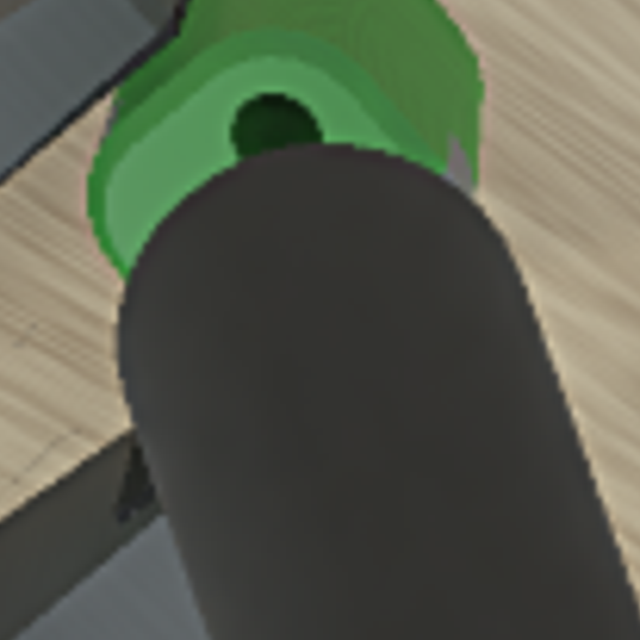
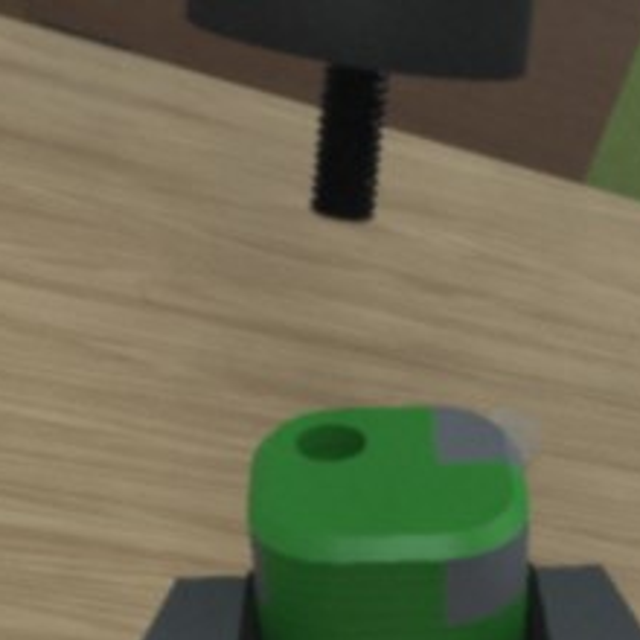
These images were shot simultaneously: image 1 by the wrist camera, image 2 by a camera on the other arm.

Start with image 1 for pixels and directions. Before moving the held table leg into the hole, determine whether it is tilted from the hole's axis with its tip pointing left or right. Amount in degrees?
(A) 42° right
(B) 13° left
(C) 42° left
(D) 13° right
B
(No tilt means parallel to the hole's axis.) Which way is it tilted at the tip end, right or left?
left
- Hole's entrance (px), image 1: (276, 138)
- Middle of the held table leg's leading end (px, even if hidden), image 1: (297, 261)
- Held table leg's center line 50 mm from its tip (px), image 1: (423, 618)
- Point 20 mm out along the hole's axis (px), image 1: (254, 244)
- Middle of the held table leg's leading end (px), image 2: (342, 213)
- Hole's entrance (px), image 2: (330, 442)
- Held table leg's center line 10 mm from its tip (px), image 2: (353, 92)
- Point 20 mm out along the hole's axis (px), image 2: (316, 243)
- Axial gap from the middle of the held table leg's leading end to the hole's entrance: 21.8 mm
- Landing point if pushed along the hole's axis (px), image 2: (354, 430)
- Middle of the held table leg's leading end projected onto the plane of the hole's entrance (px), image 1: (318, 144)
